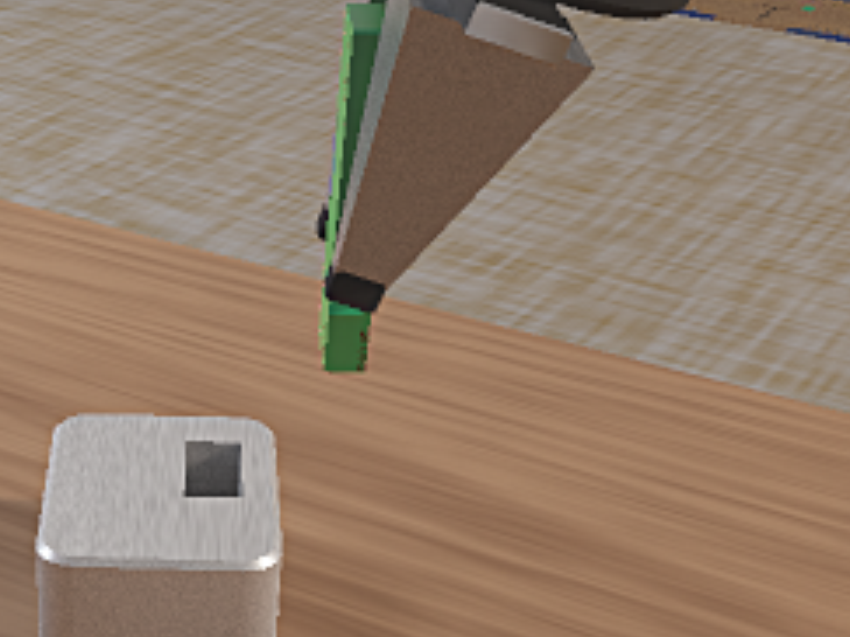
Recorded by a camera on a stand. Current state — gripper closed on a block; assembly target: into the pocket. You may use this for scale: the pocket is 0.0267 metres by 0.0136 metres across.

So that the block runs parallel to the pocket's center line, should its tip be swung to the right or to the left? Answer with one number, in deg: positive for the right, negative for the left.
0
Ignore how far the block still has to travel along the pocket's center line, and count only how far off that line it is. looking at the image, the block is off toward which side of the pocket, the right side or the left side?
the right side
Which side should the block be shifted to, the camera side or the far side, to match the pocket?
The far side, 15.8 mm.
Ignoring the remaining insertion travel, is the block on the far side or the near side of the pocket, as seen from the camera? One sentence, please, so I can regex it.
It is on the near side.
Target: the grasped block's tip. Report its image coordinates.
(341, 351)
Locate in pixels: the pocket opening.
(213, 468)
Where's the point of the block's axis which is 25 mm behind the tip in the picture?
(351, 241)
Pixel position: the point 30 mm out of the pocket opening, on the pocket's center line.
(218, 355)
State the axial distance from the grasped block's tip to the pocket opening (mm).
39.9 mm
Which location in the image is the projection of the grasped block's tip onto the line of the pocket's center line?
(220, 315)
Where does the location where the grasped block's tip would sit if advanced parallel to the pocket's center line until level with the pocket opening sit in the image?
(327, 509)
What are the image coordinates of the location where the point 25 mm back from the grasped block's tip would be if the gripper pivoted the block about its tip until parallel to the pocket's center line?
(351, 243)
